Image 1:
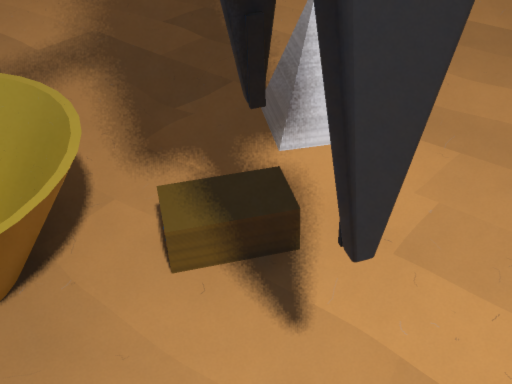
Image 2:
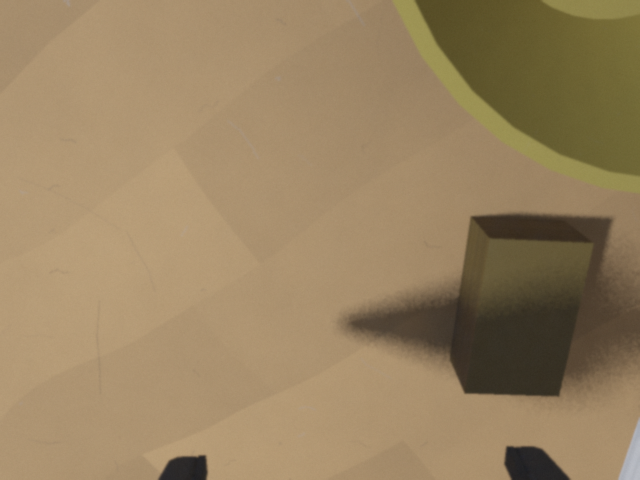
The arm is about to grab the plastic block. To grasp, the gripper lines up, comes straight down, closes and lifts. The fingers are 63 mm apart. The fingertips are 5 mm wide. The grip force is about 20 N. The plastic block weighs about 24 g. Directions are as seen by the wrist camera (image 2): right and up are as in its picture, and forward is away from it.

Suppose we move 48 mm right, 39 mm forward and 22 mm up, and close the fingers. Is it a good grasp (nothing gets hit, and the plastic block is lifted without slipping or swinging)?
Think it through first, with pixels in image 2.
Open fingertips: (409, 331) and (636, 325)
Their height above the table: 22 mm
Way in: clear.
Between the pads: nothing. They close 2 mm short of it.
Answer: No.

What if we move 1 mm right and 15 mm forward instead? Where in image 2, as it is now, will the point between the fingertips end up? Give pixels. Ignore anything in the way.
(355, 436)

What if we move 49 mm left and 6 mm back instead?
(117, 470)

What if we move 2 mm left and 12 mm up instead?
(347, 403)

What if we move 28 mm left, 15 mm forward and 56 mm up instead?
(234, 199)

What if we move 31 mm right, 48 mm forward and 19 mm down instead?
(452, 466)

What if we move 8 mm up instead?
(356, 422)
